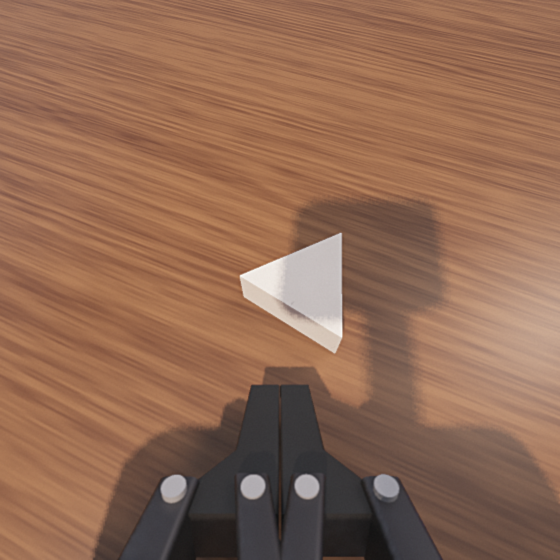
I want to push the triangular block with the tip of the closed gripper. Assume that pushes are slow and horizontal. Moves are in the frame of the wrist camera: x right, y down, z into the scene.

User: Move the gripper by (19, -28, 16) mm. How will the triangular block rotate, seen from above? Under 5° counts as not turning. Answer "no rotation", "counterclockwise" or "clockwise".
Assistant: counterclockwise

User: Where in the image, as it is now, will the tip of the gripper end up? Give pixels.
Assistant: (338, 302)

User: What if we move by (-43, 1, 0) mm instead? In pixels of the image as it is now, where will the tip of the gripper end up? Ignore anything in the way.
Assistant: (127, 408)

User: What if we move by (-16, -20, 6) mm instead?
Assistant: (225, 331)

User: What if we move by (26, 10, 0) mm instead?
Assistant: (372, 438)
